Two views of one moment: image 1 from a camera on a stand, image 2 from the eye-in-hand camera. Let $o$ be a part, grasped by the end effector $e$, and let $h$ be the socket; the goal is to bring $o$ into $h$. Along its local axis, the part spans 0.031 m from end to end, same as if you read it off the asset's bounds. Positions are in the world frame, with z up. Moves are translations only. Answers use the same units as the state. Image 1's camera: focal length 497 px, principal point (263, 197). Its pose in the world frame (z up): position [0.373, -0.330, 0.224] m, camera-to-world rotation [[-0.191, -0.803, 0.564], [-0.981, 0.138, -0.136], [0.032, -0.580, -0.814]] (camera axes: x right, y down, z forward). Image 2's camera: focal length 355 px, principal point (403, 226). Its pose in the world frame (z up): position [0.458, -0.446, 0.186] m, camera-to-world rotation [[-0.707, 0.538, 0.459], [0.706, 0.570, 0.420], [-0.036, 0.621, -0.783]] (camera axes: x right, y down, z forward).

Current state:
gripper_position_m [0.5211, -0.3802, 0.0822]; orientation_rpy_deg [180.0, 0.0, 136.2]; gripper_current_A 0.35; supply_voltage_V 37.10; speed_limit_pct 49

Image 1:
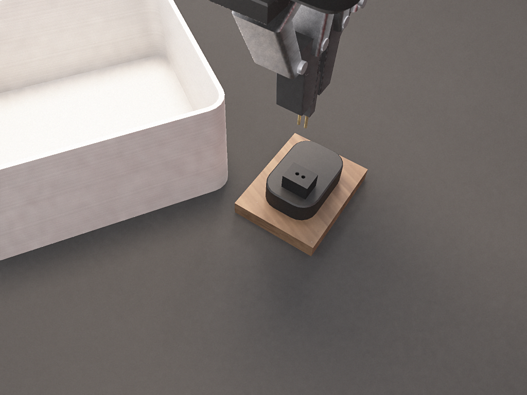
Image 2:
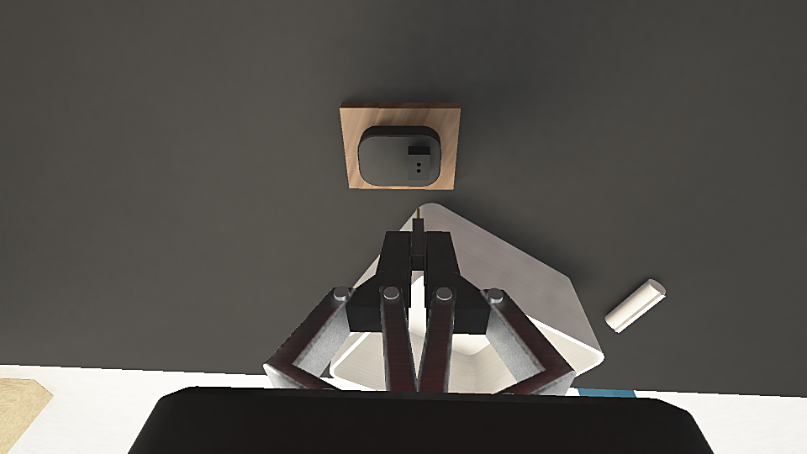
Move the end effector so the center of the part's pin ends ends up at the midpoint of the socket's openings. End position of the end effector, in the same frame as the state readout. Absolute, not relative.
[0.5190, -0.3821, 0.0485]

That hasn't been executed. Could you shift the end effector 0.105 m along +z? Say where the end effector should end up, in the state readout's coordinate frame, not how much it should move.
[0.5211, -0.3802, 0.1872]

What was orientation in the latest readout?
[180.0, 0.0, 136.2]
